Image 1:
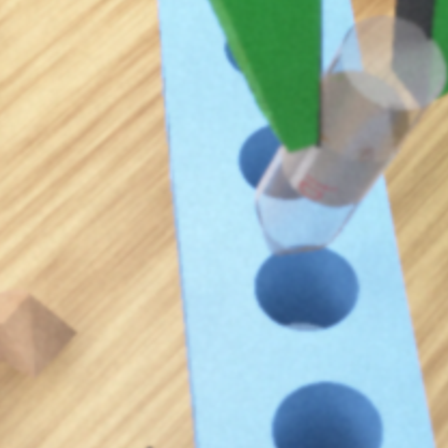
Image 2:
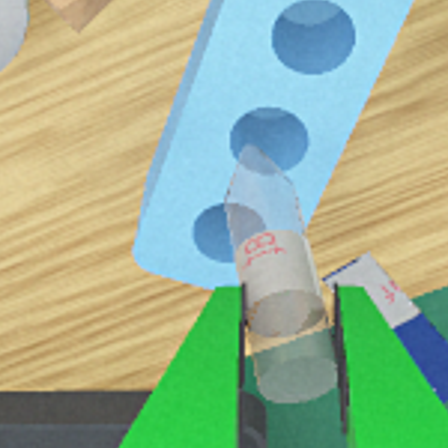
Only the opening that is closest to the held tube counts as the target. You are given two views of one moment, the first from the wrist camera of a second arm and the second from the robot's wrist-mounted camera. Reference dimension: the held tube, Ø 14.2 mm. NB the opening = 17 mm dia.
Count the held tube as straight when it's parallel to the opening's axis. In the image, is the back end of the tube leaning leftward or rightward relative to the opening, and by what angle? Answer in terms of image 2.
Rightward, 10°
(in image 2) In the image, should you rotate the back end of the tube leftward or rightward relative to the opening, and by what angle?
Leftward, 10°
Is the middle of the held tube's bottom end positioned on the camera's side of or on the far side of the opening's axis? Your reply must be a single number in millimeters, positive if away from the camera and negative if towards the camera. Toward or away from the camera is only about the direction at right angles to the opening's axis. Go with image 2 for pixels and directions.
-3.5
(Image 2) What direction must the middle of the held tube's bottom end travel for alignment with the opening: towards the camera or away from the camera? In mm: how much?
away, 3.5 mm
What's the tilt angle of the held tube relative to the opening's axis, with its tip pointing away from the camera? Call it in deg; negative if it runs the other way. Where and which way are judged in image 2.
-14
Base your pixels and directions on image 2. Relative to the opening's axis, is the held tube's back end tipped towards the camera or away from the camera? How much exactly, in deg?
away, 14°
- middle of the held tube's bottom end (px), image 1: [276, 245]
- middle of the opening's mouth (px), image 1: [306, 287]
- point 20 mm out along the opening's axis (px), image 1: [311, 212]
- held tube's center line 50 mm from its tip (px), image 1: [383, 77]
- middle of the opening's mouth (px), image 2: [269, 141]
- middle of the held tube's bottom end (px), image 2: [250, 150]
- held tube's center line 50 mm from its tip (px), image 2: [295, 361]
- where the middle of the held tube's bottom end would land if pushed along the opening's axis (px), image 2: [251, 127]
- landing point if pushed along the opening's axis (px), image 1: [275, 278]
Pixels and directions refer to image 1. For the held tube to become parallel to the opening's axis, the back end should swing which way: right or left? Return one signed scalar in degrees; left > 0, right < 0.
15
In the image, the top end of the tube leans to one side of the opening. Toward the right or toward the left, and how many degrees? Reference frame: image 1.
Toward the right, 15°
